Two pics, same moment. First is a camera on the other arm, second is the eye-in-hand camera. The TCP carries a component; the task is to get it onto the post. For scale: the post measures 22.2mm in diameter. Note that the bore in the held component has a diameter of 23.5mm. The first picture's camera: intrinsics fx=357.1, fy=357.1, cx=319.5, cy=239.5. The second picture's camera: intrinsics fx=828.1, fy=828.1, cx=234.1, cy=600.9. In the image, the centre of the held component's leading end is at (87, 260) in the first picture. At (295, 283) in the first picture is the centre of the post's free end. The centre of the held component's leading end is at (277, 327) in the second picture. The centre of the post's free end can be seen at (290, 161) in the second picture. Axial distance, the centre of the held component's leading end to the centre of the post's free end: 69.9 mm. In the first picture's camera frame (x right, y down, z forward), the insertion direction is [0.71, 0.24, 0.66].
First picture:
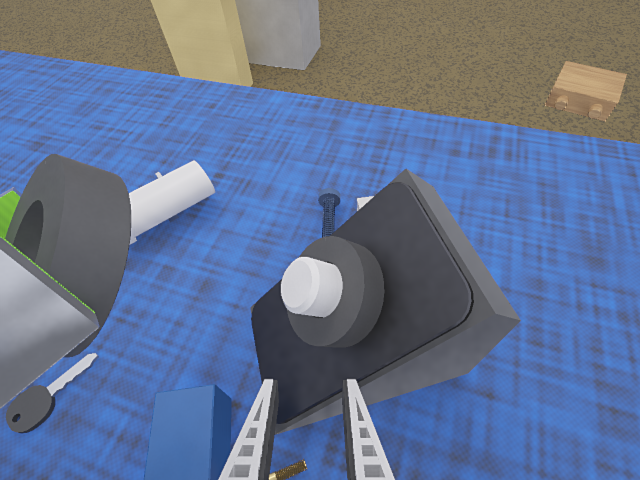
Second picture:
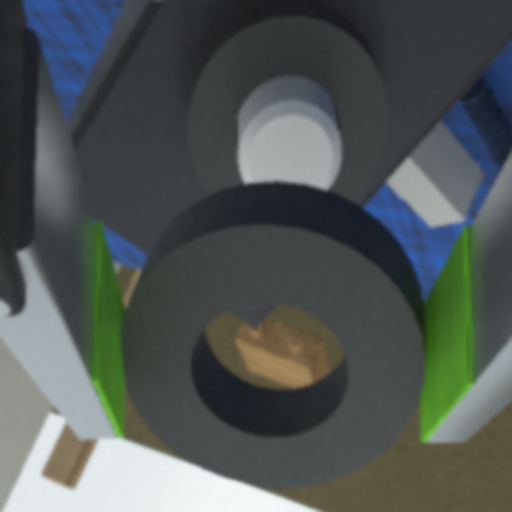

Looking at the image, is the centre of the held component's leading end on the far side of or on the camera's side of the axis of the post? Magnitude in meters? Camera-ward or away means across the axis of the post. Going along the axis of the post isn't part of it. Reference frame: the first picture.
0.0041 m to the camera's side
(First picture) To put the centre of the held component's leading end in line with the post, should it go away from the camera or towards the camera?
away
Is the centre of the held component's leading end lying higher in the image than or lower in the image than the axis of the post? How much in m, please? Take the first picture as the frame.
0.0053 m lower
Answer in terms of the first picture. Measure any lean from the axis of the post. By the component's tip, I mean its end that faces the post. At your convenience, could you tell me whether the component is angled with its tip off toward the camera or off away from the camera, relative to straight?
Away
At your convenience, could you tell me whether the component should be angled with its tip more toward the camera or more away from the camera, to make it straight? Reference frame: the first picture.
Toward
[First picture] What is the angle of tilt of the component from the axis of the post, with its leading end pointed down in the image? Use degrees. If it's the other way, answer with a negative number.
-2
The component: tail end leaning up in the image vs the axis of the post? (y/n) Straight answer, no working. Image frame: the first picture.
no
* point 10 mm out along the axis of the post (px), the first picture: (275, 279)
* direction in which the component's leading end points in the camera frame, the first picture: [0.62, 0.21, 0.76]
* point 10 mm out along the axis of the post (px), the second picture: (292, 182)
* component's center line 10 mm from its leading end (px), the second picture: (270, 364)
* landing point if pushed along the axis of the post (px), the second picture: (266, 140)
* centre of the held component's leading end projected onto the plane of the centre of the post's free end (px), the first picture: (299, 298)
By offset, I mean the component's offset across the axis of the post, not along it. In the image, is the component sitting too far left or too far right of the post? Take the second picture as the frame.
Left
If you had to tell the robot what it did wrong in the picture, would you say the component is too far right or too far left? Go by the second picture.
I'd say it's too far left.
